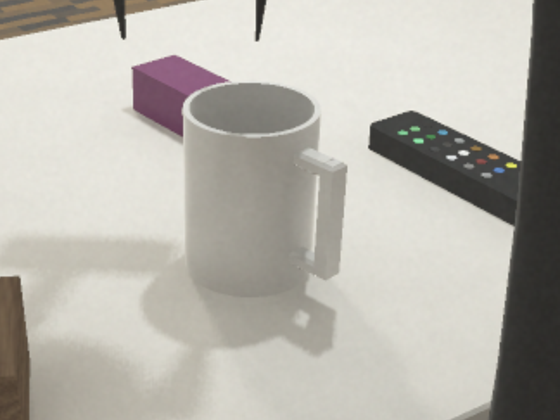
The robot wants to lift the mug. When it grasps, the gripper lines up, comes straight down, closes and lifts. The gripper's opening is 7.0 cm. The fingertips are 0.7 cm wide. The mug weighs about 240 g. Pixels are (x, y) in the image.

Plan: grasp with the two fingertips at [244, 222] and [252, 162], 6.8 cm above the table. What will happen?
It's held firmly, and lifts cleanly.
